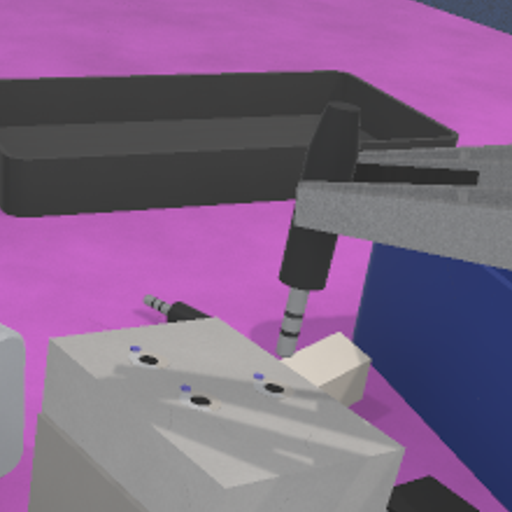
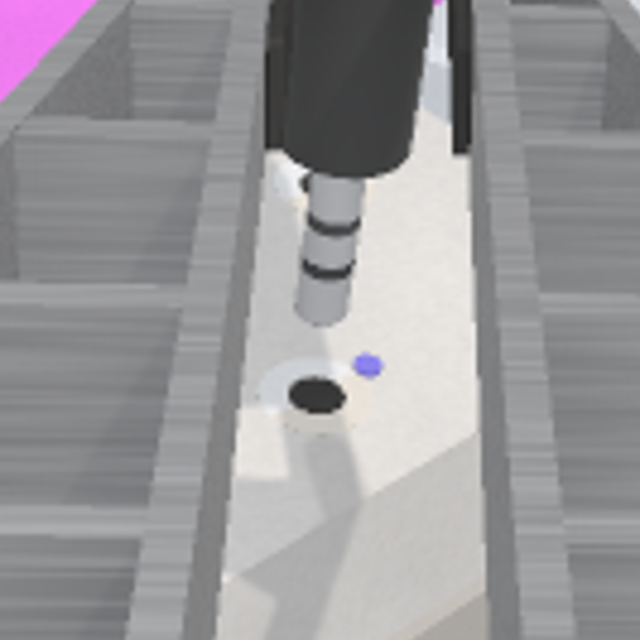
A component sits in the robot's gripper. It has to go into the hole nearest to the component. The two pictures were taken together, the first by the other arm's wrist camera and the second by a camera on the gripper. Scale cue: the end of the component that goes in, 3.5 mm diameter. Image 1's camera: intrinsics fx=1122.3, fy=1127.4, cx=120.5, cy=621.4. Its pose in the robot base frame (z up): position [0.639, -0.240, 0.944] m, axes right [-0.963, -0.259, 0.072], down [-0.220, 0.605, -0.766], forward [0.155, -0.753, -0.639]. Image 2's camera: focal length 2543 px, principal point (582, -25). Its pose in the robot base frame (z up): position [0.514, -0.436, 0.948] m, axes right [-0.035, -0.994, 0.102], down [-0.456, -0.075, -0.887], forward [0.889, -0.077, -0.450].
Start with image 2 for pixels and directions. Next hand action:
It's lined up and straight, so push it straight in.
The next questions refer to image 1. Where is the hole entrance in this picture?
(273, 388)
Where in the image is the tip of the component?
(284, 355)
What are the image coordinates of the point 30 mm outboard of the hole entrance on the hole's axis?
(311, 230)
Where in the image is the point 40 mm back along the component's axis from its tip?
(339, 127)
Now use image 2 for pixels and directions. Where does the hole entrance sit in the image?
(316, 395)
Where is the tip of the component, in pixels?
(320, 315)
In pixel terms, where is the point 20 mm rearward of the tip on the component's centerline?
(355, 60)
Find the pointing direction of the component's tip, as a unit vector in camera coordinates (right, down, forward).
[-0.16, 0.86, 0.49]
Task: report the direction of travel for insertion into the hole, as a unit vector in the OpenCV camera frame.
[-0.16, 0.86, 0.49]
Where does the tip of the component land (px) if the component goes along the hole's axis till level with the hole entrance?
(308, 399)
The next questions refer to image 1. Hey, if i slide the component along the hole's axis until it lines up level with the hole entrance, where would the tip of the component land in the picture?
(275, 390)
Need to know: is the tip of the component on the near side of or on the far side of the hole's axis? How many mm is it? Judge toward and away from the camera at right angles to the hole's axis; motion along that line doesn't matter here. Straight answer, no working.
Near side, 0.5 mm
